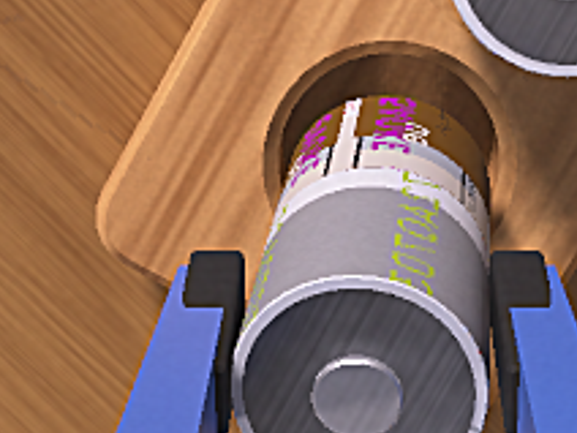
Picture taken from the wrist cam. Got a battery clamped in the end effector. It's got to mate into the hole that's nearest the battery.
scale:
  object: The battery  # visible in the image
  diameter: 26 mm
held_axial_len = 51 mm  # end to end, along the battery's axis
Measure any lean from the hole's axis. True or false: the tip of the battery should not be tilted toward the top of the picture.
True
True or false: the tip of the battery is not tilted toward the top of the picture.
False
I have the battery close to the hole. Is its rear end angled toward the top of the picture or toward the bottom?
Bottom
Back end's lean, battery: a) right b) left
b
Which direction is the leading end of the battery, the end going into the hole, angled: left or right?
right
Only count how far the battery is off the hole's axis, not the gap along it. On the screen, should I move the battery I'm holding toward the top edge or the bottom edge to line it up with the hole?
top
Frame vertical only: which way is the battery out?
Toward the bottom
